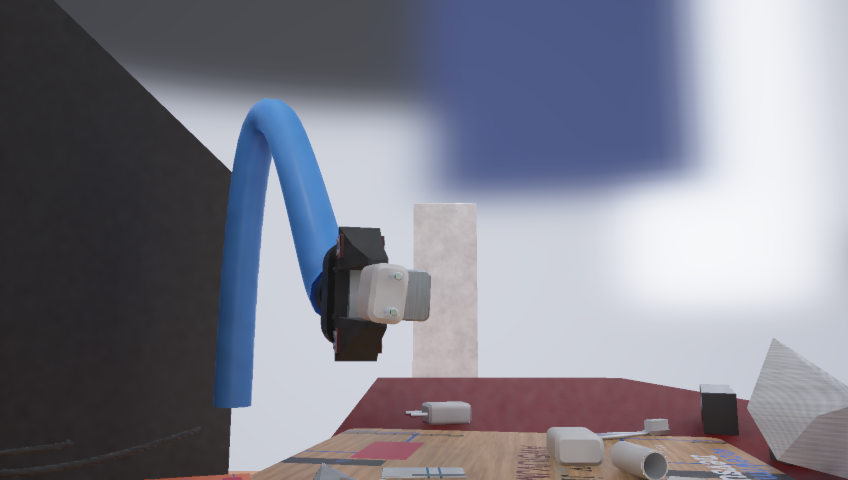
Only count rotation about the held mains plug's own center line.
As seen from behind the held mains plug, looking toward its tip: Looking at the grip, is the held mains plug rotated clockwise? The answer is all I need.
no

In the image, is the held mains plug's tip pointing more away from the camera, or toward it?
toward

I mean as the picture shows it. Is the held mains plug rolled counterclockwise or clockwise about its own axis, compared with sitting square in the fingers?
clockwise
